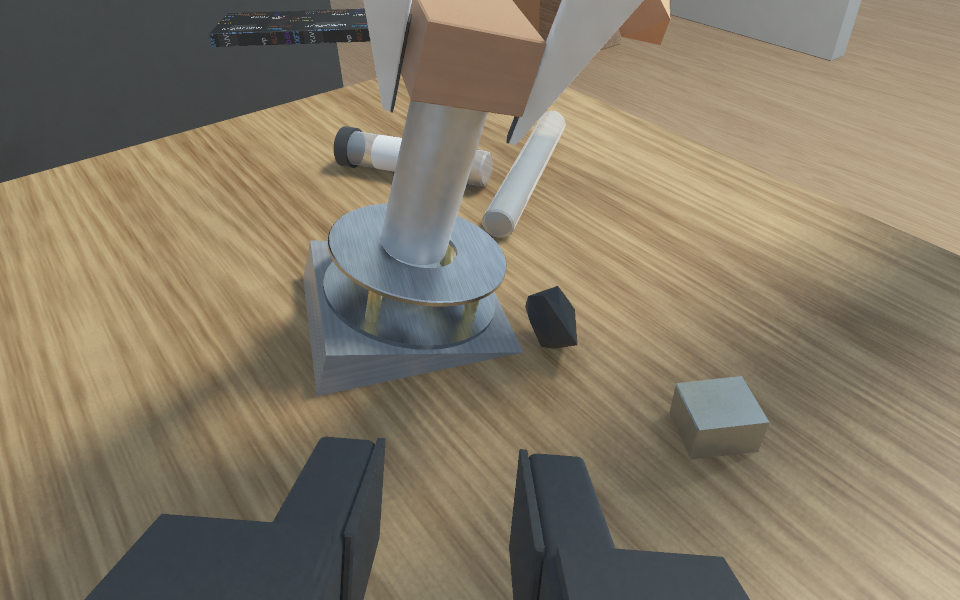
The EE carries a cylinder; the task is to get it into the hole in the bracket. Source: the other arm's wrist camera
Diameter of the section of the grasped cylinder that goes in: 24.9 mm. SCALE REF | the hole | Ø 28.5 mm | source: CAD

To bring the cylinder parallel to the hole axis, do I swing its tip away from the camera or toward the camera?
toward

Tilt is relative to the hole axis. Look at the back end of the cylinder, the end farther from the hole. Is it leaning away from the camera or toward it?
Toward it

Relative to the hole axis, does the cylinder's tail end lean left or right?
right

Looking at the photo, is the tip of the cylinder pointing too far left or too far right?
It's pointing too far left.

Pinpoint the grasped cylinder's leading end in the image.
(413, 243)

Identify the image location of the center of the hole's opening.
(420, 246)

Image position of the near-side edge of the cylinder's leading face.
(409, 263)

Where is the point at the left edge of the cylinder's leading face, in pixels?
(380, 235)

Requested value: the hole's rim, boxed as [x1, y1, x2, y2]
[382, 226, 457, 268]

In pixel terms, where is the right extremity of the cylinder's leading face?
(445, 251)

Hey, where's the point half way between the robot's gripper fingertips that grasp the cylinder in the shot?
(451, 124)

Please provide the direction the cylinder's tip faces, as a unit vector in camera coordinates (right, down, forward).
[-0.27, 0.74, 0.61]

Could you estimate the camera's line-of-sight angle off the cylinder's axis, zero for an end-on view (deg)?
55°

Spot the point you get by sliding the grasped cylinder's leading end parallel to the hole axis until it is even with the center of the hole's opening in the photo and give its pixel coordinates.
(412, 246)
